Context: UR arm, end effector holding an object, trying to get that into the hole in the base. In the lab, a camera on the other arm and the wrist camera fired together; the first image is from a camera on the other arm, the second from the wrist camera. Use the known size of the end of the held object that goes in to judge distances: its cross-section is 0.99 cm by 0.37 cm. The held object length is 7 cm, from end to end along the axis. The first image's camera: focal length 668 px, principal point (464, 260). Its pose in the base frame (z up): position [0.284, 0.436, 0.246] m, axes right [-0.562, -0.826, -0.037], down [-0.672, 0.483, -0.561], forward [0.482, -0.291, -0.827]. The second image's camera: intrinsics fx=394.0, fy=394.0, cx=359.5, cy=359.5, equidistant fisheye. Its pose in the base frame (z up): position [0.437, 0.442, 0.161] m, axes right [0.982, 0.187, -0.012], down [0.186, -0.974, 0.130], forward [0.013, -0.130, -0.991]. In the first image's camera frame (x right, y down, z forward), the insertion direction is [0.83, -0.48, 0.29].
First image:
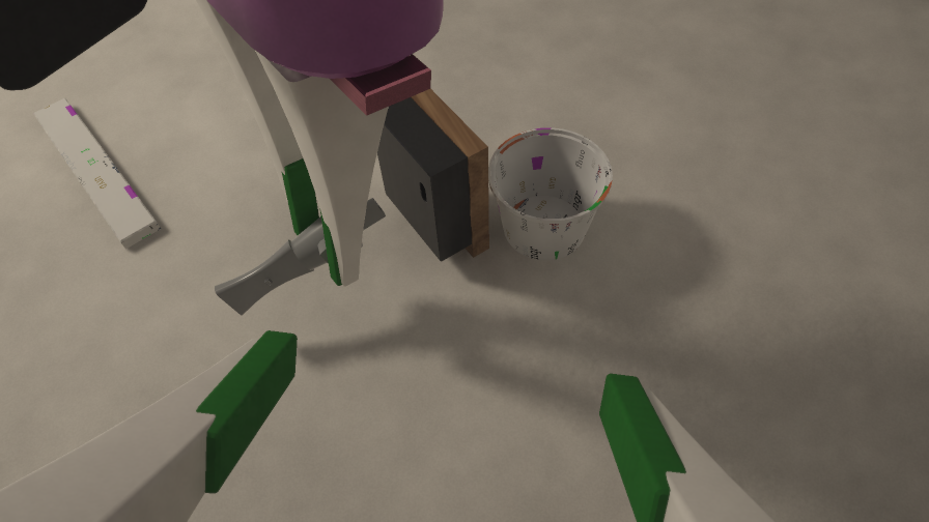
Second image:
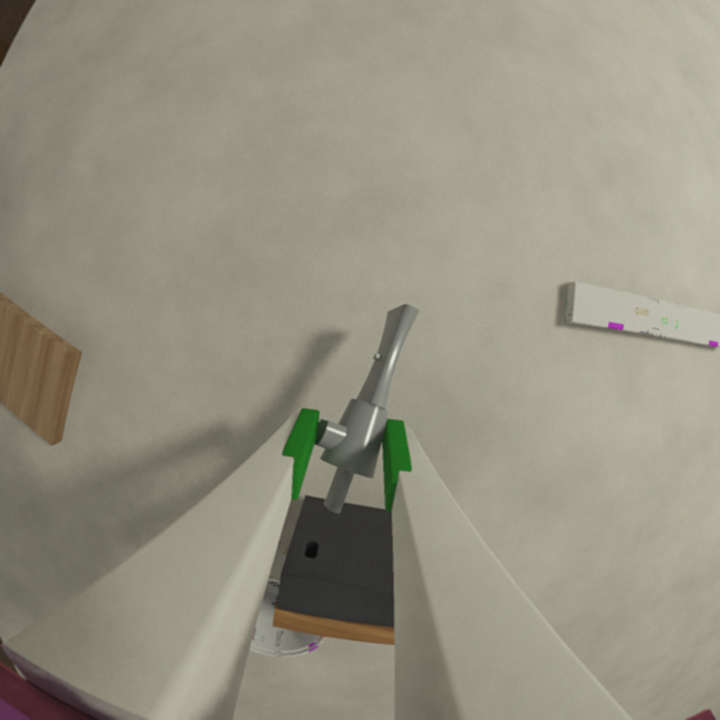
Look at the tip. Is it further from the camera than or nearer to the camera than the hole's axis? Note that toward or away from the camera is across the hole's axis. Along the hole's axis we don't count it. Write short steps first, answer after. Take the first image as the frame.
The first image: tip at (379, 207), hole at (423, 192)
The second image: tip at (331, 508), hole at (311, 549)
Let g be the gap along the axis, d the offset away from the first image's camera, and s the offset downward in the first image
s ≈ -3.0 mm
In the first image it looks 17.4 mm out along the axis: 0.96 g + 0.29 d = 17.4
In the second image it looks 4.0 mm across the axis (right is positive): 0.63 d - 0.78 s = 4.0
Solving: g = 17.3 mm, d = 2.6 mm
Answer: Further

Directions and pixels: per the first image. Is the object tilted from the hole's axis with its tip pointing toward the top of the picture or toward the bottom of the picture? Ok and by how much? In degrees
Up, 4°

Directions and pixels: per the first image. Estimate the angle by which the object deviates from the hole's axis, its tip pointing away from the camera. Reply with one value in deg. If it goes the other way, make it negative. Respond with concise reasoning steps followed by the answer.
If it were straight, the object would be seen about 77° from end-on
It's seen about 98° from end-on
Its back end leans 98 - 77 = 21° further from the camera, so its tip points nearer to the camera
Answer: -21

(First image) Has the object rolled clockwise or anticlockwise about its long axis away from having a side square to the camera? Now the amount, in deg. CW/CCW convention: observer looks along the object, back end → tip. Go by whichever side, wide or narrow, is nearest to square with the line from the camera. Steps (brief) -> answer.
Across its tip, its midline runs from (373, 198) to (385, 214)
Square to the camera, that would run from (372, 196) to (385, 217)
So it's rolled about 35° clockwise
Answer: Clockwise, 35°

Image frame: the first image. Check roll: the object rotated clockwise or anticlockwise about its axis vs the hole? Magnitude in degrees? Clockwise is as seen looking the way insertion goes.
Anticlockwise, 17°

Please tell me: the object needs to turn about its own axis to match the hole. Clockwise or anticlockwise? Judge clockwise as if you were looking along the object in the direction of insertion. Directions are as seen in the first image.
Clockwise

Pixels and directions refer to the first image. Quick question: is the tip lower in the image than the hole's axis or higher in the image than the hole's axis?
Higher

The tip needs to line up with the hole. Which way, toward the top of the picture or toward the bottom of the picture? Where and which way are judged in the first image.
Down

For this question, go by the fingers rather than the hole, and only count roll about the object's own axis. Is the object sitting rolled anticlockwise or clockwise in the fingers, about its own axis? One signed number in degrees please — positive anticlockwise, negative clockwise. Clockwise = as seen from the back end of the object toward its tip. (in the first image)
20
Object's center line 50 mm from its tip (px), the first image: (270, 274)
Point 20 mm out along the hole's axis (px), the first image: (378, 216)
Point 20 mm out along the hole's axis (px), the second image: (320, 499)
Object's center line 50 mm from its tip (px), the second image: (384, 364)
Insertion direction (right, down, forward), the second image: [-0.19, 0.97, 0.13]
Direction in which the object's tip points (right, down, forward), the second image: [-0.34, 0.92, -0.20]
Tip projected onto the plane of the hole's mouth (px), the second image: (323, 551)
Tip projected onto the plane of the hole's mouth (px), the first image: (417, 186)
